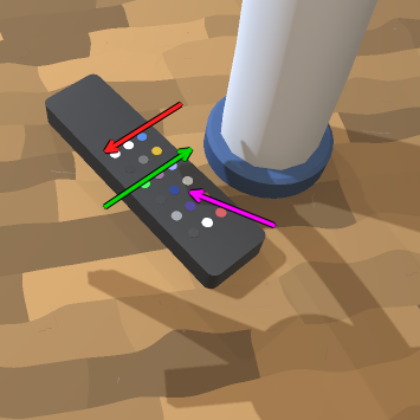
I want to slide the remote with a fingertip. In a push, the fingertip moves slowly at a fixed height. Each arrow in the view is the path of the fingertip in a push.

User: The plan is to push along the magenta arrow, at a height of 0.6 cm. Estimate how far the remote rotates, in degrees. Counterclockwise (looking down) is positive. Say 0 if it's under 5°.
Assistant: -11
